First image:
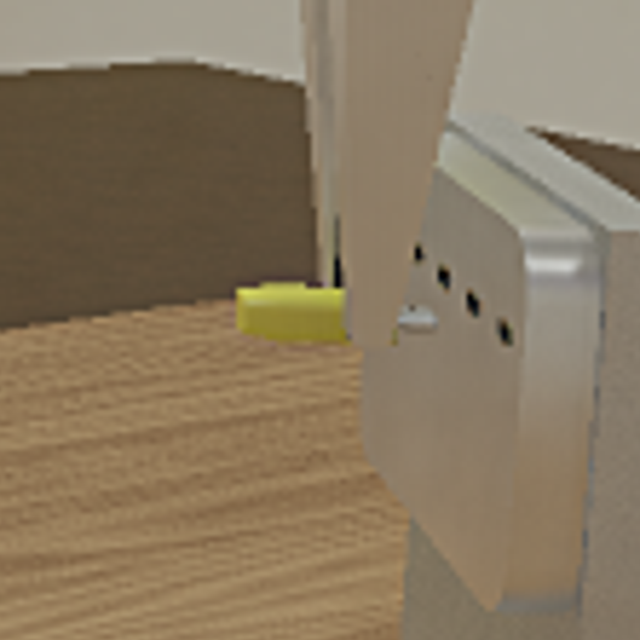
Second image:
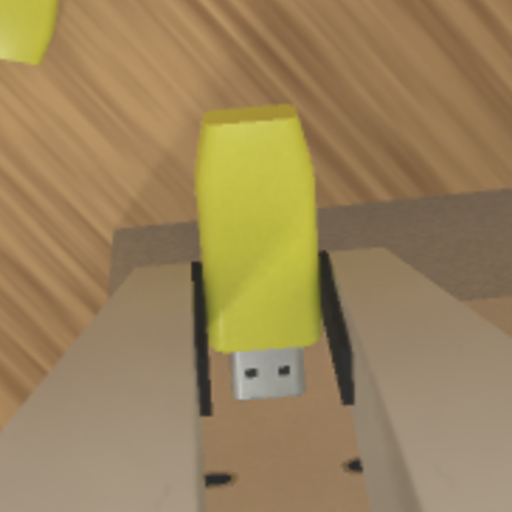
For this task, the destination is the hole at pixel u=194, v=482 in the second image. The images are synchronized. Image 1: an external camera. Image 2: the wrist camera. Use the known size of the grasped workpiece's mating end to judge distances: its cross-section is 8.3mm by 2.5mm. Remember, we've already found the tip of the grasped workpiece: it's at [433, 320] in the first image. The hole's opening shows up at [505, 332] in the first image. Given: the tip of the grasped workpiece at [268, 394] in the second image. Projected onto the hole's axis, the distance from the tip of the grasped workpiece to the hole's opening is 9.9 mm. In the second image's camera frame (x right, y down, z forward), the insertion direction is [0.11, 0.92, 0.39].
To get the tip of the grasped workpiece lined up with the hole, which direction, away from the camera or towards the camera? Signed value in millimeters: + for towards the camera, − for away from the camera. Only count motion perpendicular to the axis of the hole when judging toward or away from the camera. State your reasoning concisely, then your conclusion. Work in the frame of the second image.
The second image: leading end at [268, 394], hole at [194, 482]
The first image: leading end at [433, 320], hole at [505, 332]
Let g be the gap along the axis, d the offset away from the second image's camera, and s the offset to the right in the second image
s ≈ 9.4 mm
In the second image it looks 8.8 mm out along the axis: 0.89 g + 0.46 d - 0.01 s = 8.8
In the first image it looks -1.7 mm across the axis (down is positive): 0.98 d - 0.2 s = -1.7
Solving: g = 9.9 mm, d = 0.2 mm
Final answer: 0.2

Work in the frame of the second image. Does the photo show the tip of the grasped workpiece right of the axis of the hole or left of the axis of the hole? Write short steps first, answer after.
Leading end at [268, 394], hole at [194, 482]
Gap along the axis ≈ 9.9 mm
Pushed straight in, it lands at [276, 472]
Its miss has a component of 82.3 px right
Scale that way ≈ 8.73 px/mm
Offset = 82.3 / 8.73 = 9.4 mm
Final answer: right

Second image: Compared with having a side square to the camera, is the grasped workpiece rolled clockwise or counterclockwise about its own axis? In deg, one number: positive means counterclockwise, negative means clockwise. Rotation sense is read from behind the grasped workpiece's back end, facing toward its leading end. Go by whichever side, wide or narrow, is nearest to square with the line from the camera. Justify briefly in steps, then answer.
Across its leading end, its midline runs from [232, 397] to [305, 391]
Square to the camera, that would run from [232, 397] to [305, 392]
So it's rolled about 2° counterclockwise
Final answer: 2

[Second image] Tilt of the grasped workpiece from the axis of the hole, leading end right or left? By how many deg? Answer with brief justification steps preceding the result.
Leading end at [268, 394]
30 mm back along its center line: [251, 136]
If it were straight, that would be at [244, 136]
The difference has a component of 6.7 px right
At about 9.5 px/mm, that's 6.7 / 9.5 = 0.7 mm
Its back end leans asin(0.7 / 30) = 1° that way, so its leading end points left
Final answer: left, 1 deg

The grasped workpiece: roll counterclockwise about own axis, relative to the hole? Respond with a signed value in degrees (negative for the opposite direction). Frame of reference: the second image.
0
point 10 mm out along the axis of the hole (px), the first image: [445, 330]
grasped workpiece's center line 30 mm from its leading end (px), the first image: [254, 312]
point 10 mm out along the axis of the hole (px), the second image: [185, 403]
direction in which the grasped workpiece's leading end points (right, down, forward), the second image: [0.08, 0.92, 0.39]
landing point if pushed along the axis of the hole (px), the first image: [491, 322]
